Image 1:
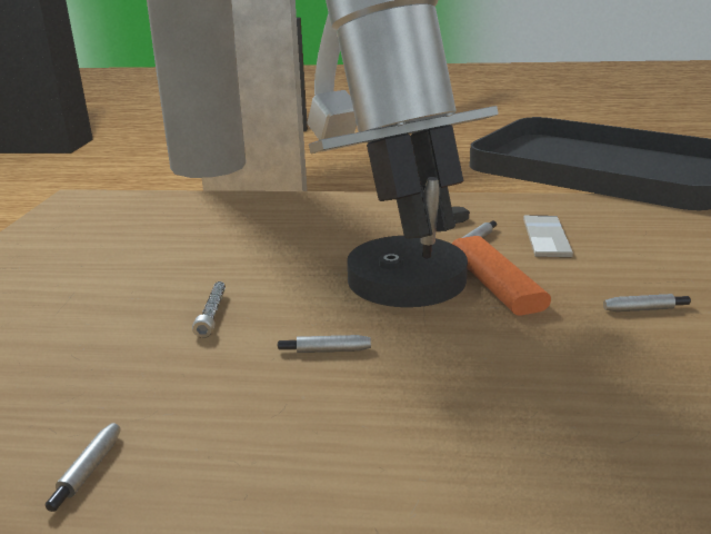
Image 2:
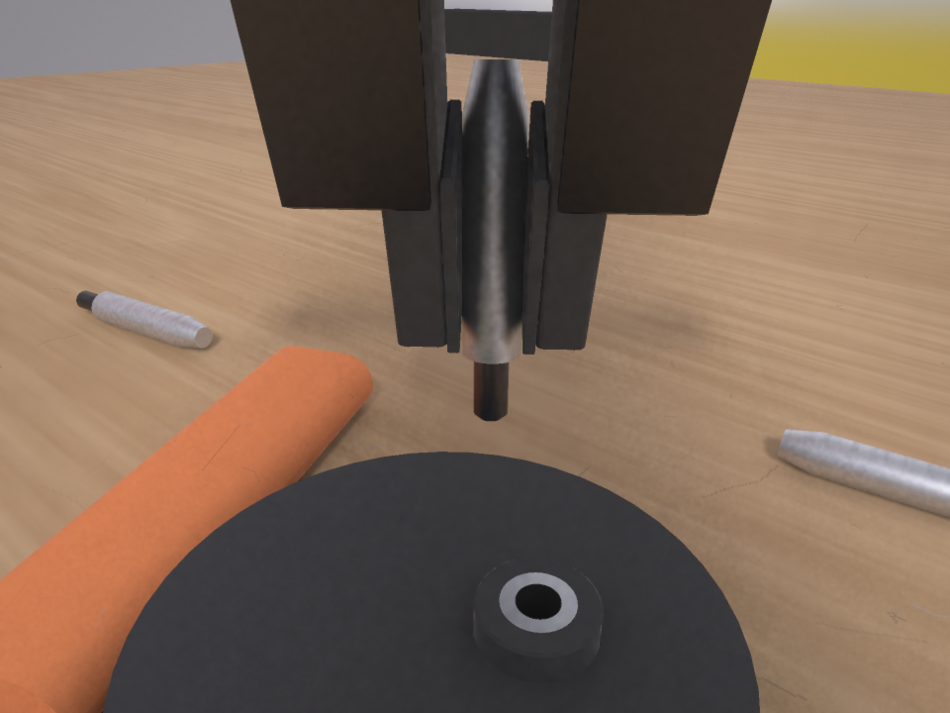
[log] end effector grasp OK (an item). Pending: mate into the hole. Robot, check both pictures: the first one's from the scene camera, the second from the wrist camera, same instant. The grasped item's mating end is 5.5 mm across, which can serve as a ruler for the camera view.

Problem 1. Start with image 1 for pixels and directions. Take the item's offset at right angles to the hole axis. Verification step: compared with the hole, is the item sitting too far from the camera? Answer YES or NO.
NO

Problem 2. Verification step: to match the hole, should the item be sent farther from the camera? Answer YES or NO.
YES

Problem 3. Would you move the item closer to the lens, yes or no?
No

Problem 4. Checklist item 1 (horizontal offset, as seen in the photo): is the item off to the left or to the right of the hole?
Right

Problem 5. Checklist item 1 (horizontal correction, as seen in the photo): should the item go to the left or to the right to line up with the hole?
Left

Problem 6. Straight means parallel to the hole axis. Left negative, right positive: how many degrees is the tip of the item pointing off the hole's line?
-3°

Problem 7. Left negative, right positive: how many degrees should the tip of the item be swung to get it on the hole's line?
3°

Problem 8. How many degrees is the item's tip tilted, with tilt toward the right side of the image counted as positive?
-3°

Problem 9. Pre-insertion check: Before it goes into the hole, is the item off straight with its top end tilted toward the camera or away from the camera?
Its top end is tilted 4° toward the camera.

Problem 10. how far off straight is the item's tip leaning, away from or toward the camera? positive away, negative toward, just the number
+4°
